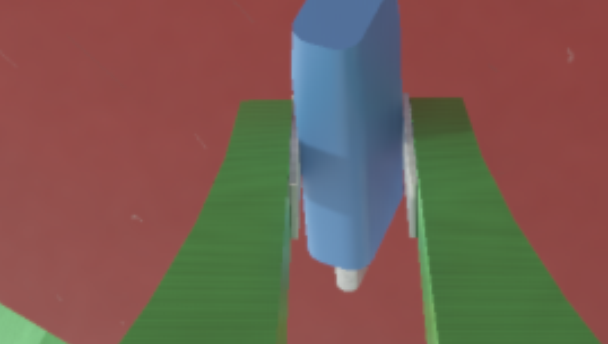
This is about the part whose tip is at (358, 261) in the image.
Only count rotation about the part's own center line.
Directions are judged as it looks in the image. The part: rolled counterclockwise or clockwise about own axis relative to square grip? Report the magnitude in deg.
23° clockwise
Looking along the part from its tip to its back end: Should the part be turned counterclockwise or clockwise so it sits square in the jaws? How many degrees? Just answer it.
23° clockwise
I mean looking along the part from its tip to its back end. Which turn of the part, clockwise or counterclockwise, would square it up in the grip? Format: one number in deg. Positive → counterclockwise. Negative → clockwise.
-23
